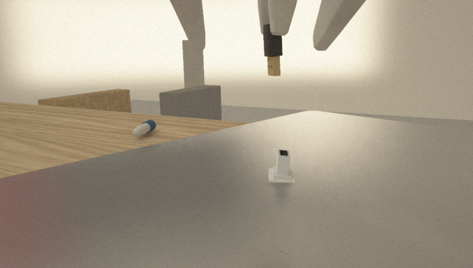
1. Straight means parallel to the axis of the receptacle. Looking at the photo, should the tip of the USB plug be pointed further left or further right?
It should be pointed further left.
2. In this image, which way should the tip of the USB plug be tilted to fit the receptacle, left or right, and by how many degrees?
Left, 8 degrees
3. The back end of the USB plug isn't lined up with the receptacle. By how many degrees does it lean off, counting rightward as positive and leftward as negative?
-8°
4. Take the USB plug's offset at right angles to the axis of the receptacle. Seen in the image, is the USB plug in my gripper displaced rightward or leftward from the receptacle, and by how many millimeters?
Leftward, 11.3 mm
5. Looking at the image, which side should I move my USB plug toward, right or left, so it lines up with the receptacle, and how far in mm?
Right, 11.3 mm
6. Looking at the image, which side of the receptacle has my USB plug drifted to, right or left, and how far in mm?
Left, 11.3 mm
